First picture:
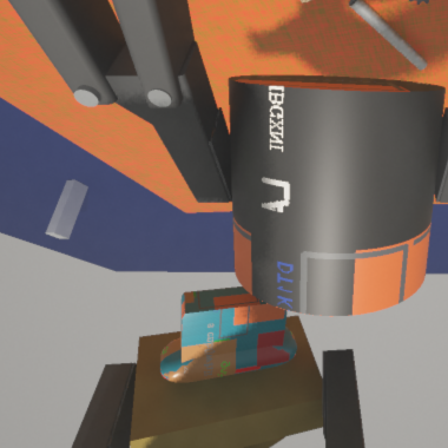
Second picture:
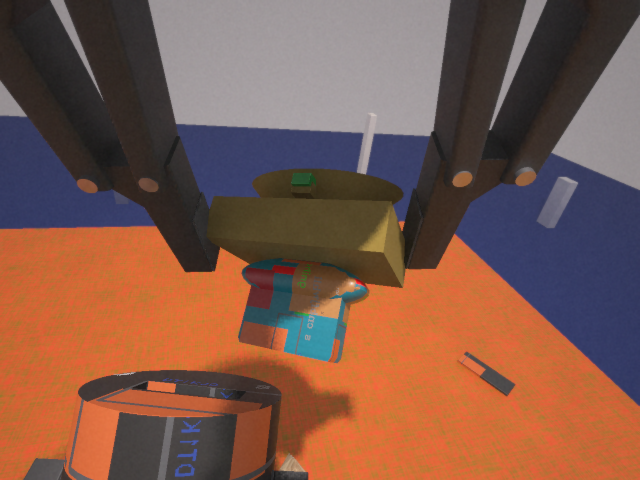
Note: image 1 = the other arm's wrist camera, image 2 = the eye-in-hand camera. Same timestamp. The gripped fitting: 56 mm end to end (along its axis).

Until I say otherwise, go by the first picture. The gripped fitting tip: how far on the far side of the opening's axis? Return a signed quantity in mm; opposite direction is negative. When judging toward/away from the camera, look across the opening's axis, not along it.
5.1
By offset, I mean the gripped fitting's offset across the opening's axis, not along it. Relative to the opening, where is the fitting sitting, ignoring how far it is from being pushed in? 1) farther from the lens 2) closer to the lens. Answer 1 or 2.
1
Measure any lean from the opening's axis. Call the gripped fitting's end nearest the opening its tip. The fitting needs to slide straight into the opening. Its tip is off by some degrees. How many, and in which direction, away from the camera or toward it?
7 degrees, toward the camera.
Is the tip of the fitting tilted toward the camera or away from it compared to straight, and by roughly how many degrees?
Toward the camera, 7°
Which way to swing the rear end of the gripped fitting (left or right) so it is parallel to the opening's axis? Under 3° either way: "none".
right
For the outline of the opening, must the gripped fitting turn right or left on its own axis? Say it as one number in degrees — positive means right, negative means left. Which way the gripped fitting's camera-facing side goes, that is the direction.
-20
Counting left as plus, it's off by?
27.4 mm
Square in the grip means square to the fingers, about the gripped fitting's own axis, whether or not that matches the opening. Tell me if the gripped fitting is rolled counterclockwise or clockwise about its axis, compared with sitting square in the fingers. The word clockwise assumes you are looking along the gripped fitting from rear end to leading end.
clockwise
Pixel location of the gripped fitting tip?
[235, 296]
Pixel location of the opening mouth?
[325, 263]
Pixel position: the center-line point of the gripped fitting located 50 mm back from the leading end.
[227, 409]
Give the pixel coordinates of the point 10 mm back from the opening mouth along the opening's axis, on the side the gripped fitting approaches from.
[324, 292]
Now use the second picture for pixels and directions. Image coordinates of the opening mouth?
[191, 389]
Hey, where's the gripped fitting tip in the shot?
[287, 352]
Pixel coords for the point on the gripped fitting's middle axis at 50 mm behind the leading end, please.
[319, 206]
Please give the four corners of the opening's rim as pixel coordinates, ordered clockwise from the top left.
[130, 388], [148, 381], [246, 391], [238, 399]
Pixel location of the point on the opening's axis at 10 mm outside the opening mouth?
[196, 355]
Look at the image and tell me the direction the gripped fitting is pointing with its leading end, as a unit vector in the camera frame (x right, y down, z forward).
[-0.20, 0.94, -0.27]
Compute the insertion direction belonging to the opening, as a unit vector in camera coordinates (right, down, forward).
[-0.09, 0.98, -0.17]
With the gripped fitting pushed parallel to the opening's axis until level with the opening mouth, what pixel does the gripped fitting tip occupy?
[283, 398]
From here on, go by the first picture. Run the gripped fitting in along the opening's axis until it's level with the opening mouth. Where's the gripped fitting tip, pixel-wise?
[234, 258]
